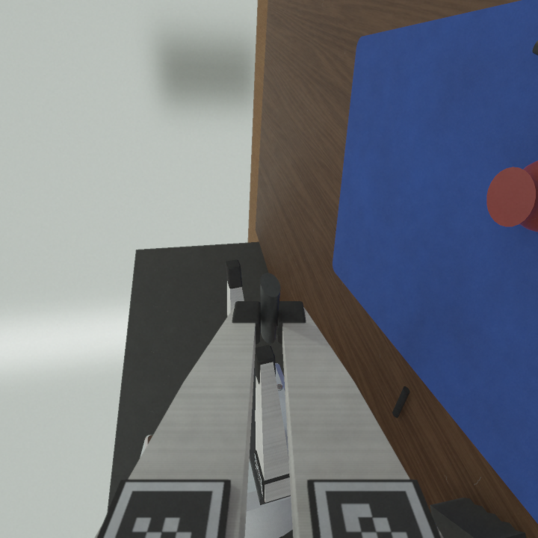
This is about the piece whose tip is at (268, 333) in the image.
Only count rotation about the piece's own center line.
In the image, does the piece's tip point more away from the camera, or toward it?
Away

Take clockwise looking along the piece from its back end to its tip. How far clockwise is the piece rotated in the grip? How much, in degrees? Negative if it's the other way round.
-22

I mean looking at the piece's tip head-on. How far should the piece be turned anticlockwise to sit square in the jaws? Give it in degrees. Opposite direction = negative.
22
